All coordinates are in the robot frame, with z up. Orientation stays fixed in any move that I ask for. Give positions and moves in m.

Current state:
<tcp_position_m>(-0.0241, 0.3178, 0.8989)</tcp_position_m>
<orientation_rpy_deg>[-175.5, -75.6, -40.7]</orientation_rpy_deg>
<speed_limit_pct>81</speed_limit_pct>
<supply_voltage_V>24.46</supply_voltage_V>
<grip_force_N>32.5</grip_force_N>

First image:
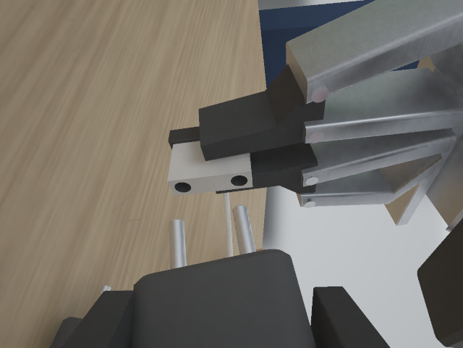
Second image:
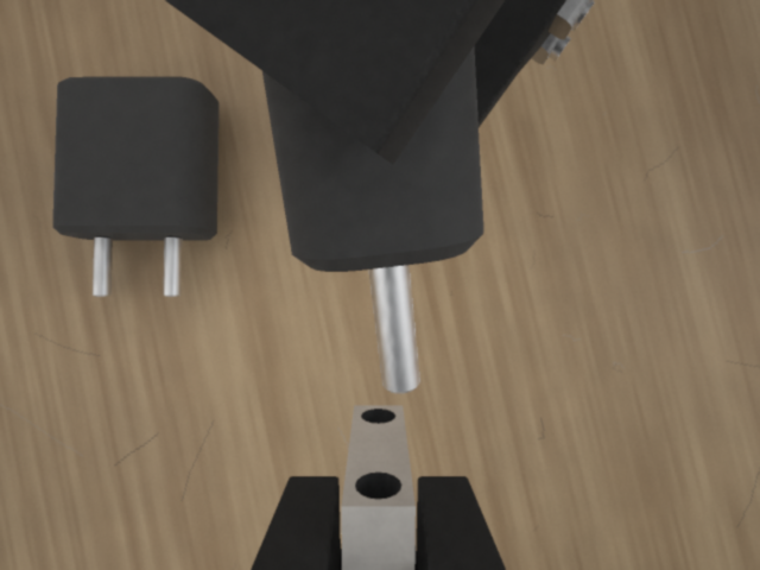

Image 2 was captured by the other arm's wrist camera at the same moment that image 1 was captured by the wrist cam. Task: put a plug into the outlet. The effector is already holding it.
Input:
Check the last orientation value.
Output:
[-175.5, -75.6, -40.7]
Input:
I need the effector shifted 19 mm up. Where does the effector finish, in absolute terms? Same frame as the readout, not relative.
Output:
(-0.0241, 0.3178, 0.9179)
